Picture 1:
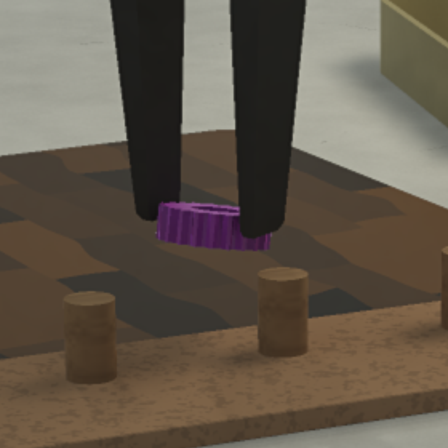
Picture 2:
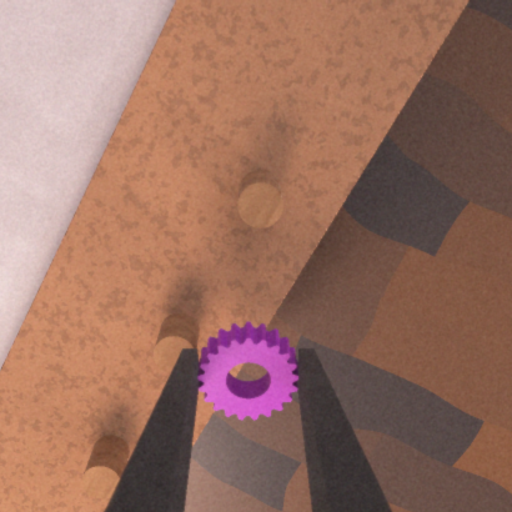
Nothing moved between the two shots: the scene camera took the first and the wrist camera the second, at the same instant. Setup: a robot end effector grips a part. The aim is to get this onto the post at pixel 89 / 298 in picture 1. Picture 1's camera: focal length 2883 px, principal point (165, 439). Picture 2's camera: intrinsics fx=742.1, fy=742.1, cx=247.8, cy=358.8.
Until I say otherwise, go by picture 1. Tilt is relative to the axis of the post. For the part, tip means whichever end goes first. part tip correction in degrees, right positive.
6

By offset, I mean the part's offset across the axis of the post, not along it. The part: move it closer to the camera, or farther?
Closer

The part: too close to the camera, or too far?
Too far

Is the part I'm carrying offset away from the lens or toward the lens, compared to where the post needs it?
It's offset away from the lens.

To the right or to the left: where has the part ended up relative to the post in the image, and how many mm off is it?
To the right, 27.9 mm

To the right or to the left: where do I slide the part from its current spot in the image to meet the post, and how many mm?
To the left, 27.9 mm

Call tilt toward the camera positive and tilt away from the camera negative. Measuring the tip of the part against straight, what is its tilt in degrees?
+9°

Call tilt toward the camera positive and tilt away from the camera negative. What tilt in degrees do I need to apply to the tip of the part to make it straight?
-9°
